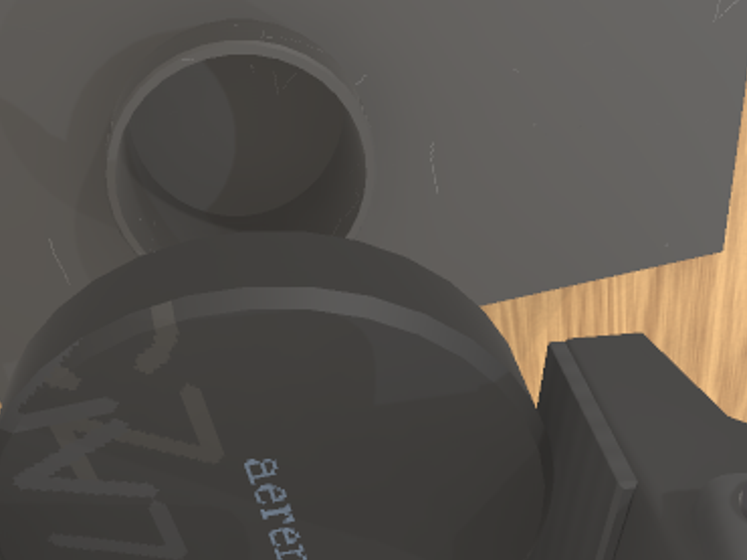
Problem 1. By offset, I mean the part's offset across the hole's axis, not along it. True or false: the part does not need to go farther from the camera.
True
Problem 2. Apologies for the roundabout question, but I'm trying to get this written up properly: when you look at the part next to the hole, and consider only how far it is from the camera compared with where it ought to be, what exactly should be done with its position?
Move it closer to the camera
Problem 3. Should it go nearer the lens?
Yes
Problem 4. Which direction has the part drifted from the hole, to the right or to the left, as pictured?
It has drifted to the right.
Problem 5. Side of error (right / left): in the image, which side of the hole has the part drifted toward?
Right
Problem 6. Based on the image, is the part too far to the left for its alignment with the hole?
No
